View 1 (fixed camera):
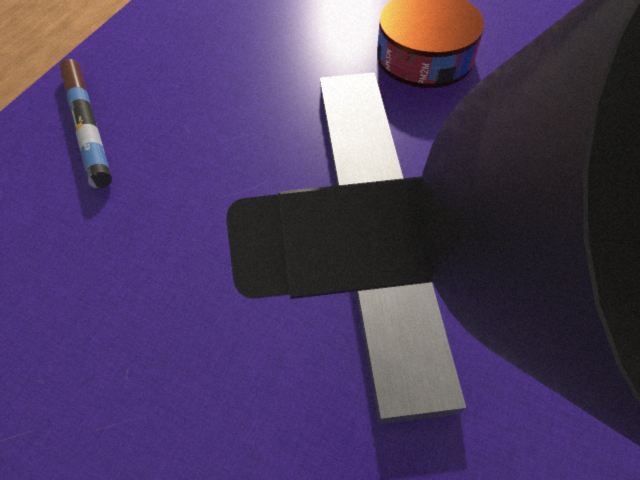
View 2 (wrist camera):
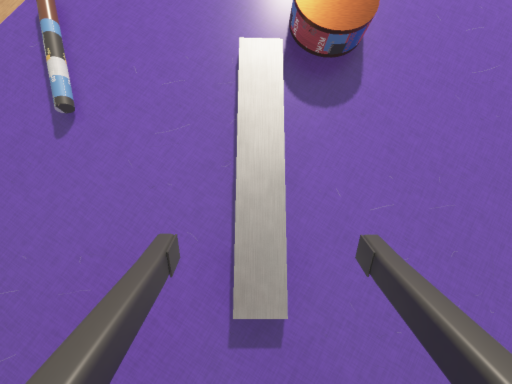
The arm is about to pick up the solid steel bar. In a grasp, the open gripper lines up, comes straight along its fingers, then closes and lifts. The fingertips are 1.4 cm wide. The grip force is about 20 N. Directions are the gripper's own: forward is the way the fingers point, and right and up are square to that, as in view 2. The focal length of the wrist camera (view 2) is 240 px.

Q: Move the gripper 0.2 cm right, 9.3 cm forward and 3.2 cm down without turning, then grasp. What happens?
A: It swings in the fingers, since they grip too far from its center of mass.

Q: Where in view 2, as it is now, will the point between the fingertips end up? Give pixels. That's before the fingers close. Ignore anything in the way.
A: [263, 212]

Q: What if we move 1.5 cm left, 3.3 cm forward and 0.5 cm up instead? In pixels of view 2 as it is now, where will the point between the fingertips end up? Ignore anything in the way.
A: [241, 207]

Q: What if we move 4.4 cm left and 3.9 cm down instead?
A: [189, 303]
